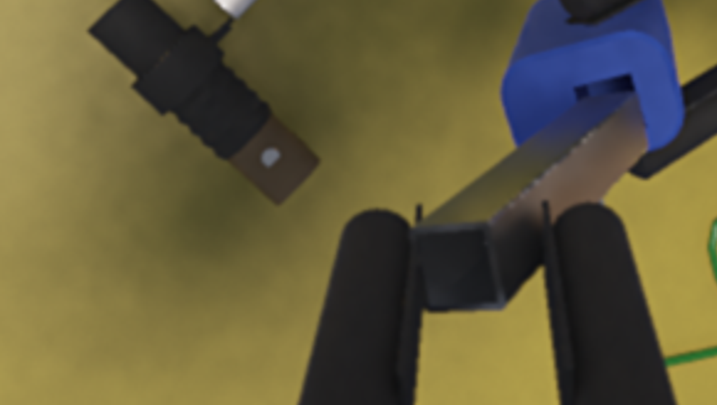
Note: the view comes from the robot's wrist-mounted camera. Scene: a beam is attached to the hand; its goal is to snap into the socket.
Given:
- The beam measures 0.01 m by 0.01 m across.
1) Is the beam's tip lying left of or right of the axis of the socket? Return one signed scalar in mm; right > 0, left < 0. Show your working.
Tip at (614, 123), socket at (610, 107)
Gap along the axis ≈ 6.3 mm
Pushed straight in, it lands at (615, 111)
Its miss has a component of 5.2 px right
Scale that way ≈ 5.84 px/mm
Offset = 5.2 / 5.84 = 0.9 mm
Answer: +0.9

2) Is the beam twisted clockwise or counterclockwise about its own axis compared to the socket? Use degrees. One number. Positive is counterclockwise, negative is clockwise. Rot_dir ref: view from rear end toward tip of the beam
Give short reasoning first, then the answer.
Across its tip, its midline runs from (608, 94) to (620, 152)
Matched to the socket, that would run from (607, 94) to (622, 152)
So it's rolled about 4° clockwise
Answer: -4

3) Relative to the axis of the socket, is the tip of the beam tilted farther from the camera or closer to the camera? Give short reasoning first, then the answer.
Tip at (614, 123)
50 mm back along its center line: (506, 222)
If it were straight, that would be at (610, 261)
The difference has a component of 26.2 px closer to the camera
At about 7.62 px/mm, that's 26.2 / 7.62 = 3.4 mm
Its rear end leans asin(3.4 / 50) = 4° that way, so its tip points farther from the camera
Answer: Farther

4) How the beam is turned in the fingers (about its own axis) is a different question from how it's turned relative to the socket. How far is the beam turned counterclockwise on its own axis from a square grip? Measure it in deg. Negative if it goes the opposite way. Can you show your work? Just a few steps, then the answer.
Across its tip, its midline runs from (608, 94) to (620, 152)
Square in the fingers, that would run from (614, 93) to (615, 152)
So it's rolled about 11° counterclockwise
Answer: +11

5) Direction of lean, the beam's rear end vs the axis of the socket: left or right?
Left

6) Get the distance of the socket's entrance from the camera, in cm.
18.3 cm
